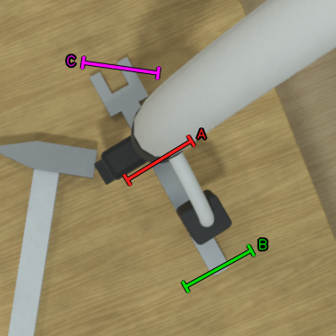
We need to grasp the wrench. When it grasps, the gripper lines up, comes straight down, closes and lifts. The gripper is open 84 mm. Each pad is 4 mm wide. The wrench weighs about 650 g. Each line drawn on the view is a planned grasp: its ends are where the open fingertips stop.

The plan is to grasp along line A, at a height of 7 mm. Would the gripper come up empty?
No
